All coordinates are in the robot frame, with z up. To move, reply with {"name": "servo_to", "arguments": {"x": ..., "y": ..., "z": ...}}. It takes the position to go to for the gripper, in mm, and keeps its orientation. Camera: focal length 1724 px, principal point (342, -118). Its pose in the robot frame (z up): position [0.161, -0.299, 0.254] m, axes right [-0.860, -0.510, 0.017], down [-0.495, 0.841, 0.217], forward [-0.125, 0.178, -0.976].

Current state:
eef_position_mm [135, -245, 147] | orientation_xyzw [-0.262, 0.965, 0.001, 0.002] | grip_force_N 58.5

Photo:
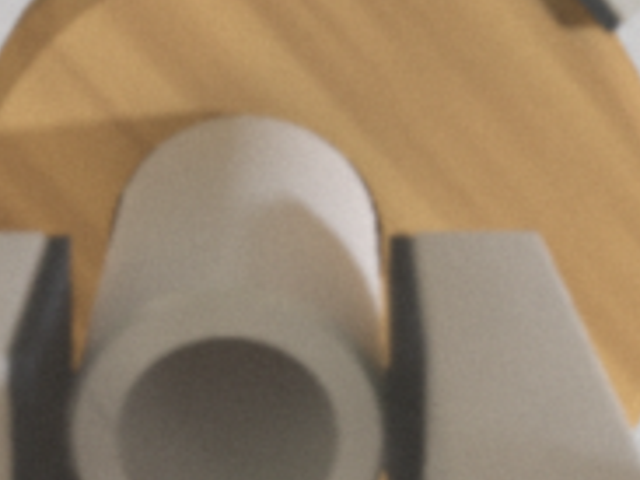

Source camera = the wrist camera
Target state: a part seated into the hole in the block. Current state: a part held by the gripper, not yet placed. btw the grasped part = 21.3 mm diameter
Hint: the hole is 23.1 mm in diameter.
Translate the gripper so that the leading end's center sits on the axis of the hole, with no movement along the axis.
{"name": "servo_to", "arguments": {"x": 134, "y": -243, "z": 147}}
